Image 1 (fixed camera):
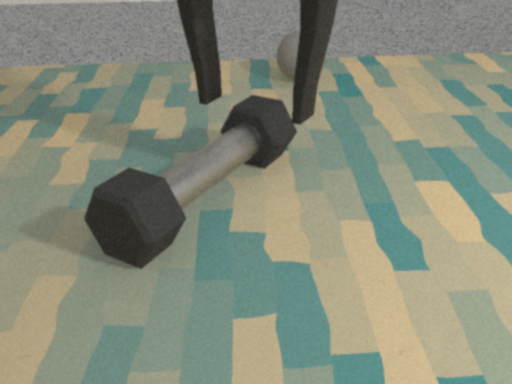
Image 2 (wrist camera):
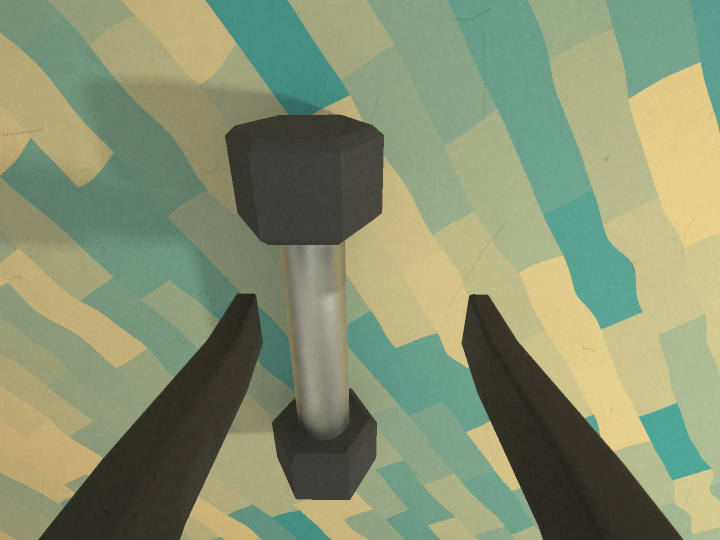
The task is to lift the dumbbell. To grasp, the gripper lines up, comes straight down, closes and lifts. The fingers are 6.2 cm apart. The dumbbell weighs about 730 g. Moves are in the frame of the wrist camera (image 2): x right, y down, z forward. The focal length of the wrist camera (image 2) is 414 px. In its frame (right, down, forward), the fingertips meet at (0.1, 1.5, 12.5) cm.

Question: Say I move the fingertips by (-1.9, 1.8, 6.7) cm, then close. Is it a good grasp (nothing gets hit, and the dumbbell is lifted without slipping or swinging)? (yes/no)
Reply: yes

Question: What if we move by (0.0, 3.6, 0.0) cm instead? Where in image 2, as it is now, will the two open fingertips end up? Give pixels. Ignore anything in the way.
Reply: (259, 437) and (465, 438)

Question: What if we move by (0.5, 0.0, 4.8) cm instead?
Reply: (299, 306) and (448, 306)

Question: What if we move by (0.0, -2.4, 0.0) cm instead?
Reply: (259, 239) and (465, 240)

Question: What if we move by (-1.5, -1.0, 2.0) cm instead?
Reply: (232, 283) and (408, 284)

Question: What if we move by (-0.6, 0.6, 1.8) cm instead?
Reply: (255, 330) and (435, 331)

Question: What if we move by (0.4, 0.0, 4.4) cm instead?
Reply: (296, 306) and (448, 307)

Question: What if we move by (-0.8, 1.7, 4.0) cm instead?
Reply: (264, 350) and (419, 351)
